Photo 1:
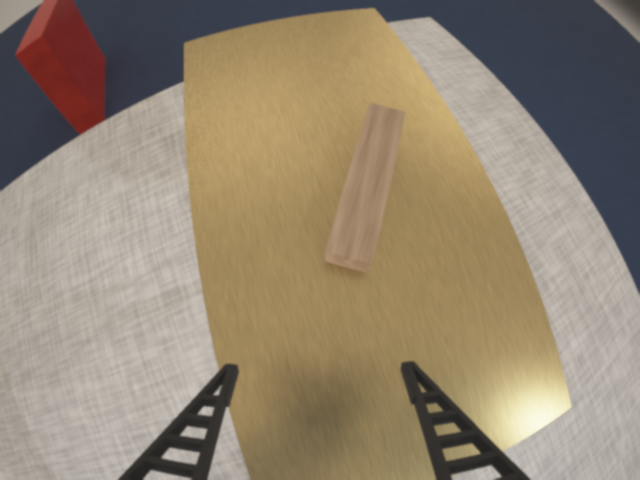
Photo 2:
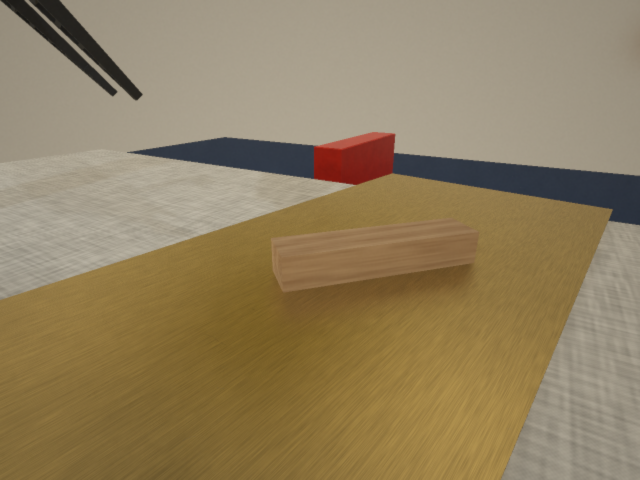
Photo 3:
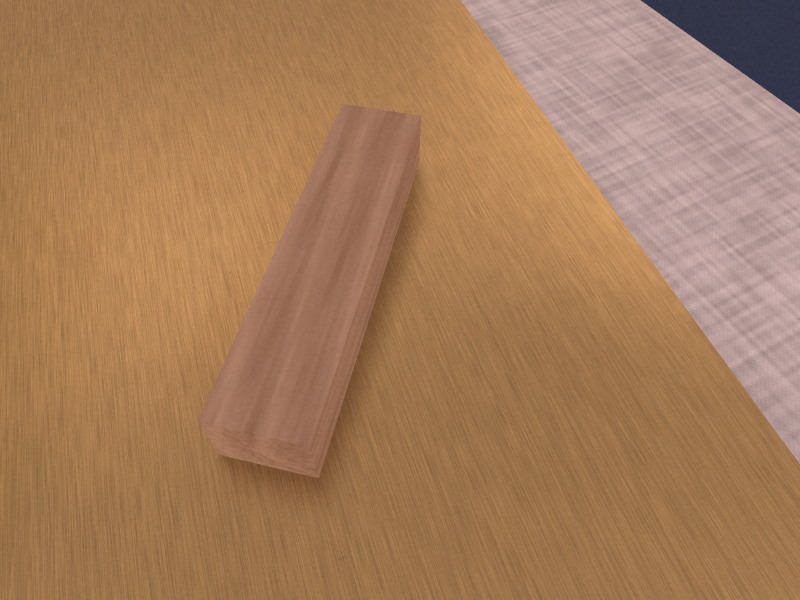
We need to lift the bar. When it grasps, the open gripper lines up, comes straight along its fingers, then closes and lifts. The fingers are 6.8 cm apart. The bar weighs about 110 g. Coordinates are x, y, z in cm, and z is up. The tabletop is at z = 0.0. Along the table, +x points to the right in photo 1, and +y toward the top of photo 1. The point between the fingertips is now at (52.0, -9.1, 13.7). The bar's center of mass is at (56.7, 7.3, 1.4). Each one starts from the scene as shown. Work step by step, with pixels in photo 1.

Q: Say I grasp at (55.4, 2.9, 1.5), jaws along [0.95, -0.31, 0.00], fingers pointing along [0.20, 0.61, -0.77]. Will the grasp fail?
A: Open fingertips: (321, 209) and (394, 232)
Their height above the table: 1.5 cm
Way in: clear.
The fingers overlap it by 1.9 cm from their tips.
Width at the pads: 3.8 cm
Once gripped, the pads press on it head-on.
Weight: about 110 g
Center of mass: (369, 178)
The pads can hold that.
Answer: No

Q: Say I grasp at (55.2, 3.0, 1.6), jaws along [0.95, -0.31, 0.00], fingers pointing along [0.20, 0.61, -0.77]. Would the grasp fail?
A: Open fingertips: (319, 208) and (392, 231)
Their height above the table: 1.6 cm
Way in: clear.
The fingers overlap it by 1.9 cm from their tips.
Width at the pads: 3.8 cm
Once gripped, the pads press on it head-on.
Weight: about 110 g
Center of mass: (369, 178)
The pads can hold that.
Answer: No.

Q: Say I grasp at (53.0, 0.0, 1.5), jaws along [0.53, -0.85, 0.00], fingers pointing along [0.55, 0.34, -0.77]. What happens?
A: Open fingertips: (310, 221) and (353, 286)
Their height above the table: 1.5 cm
Way in: clear.
The fingers overlap it by 1.3 cm from their tips.
They meet a corner or a slope.
That's too steep for friction to hold.
Answer: It slips out as the fingers close.
